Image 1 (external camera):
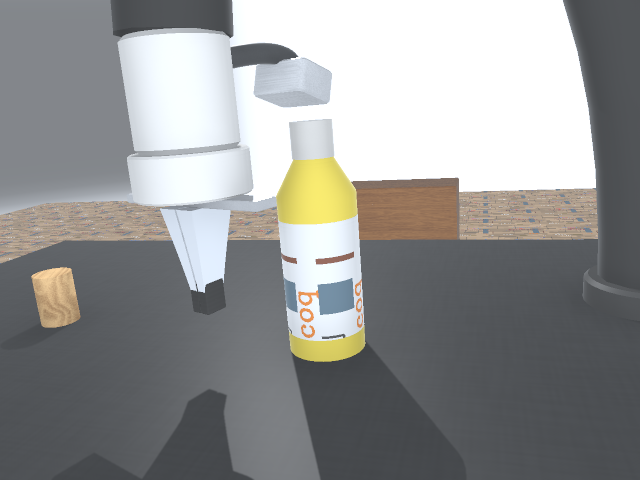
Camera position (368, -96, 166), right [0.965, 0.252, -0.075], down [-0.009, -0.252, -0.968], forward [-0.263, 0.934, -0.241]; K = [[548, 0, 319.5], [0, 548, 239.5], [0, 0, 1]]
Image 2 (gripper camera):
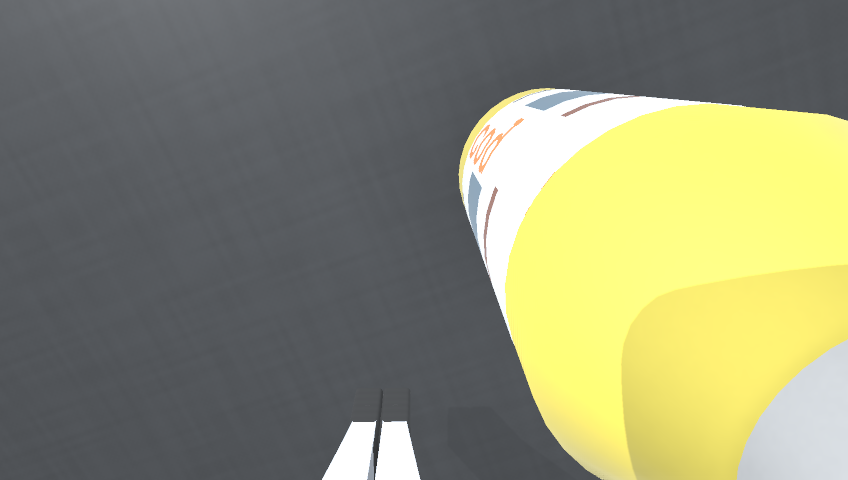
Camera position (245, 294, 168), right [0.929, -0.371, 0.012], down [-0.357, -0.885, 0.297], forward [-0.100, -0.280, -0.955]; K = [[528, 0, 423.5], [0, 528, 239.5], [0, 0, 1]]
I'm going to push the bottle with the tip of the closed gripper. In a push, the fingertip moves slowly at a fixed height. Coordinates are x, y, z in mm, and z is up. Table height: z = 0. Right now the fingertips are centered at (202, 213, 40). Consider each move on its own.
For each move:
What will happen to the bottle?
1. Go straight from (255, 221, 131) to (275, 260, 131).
It starts to tip over.
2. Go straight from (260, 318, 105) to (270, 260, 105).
It starts to tip over.
